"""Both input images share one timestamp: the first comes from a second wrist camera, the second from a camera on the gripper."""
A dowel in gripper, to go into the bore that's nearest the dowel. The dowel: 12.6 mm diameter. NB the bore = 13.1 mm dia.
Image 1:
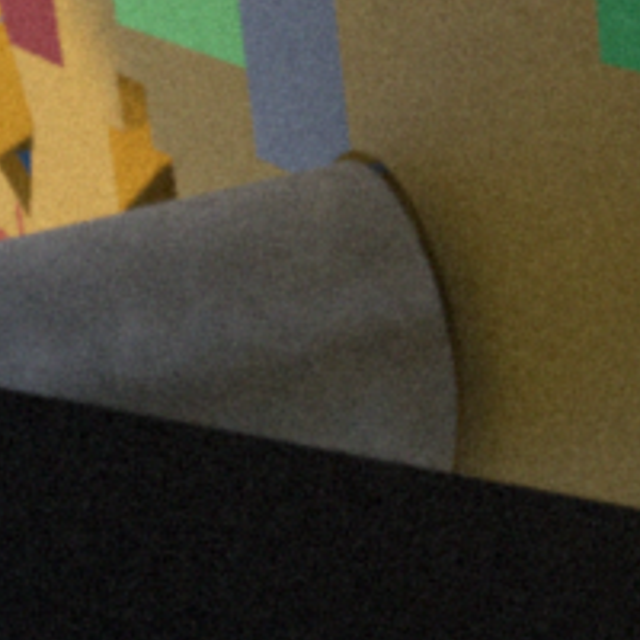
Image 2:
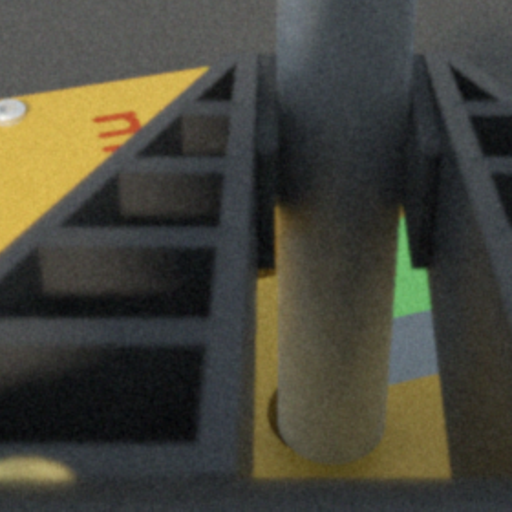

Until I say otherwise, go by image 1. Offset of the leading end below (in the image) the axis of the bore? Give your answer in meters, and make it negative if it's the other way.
0.000

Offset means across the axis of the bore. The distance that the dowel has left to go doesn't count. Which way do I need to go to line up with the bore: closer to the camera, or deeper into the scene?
Deeper into the scene.

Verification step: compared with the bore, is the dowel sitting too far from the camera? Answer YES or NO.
NO
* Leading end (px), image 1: (378, 335)
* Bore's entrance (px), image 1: (384, 326)
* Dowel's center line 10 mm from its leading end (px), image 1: (91, 398)
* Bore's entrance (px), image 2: (321, 411)
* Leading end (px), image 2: (331, 419)
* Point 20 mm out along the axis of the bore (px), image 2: (324, 287)
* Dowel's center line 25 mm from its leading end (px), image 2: (337, 258)
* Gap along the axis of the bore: 0.001 m
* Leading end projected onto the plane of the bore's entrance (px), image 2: (331, 425)
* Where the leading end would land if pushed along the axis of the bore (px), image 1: (409, 329)

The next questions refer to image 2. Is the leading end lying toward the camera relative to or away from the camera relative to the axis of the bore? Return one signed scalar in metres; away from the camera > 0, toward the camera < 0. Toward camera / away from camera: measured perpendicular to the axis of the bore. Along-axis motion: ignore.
-0.002

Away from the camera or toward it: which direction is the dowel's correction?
Away from the camera.
